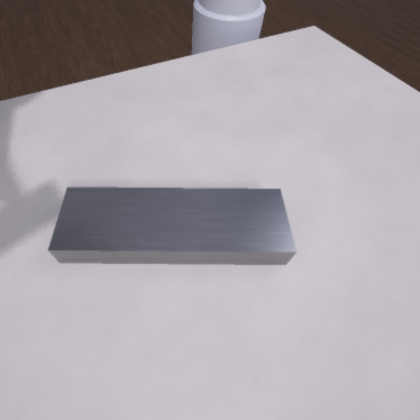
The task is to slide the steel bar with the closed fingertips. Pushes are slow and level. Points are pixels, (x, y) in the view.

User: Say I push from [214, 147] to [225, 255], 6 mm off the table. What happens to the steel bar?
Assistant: It slides, and turns clockwise by about 35° (seen from above).
